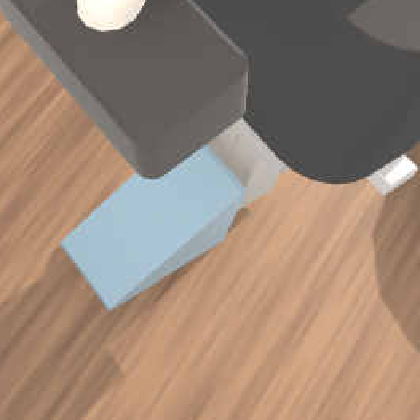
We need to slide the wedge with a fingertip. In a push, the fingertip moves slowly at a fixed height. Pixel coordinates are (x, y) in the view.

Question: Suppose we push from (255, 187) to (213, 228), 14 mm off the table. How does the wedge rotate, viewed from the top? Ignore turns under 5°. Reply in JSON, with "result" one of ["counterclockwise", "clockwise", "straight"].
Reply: {"result": "clockwise"}
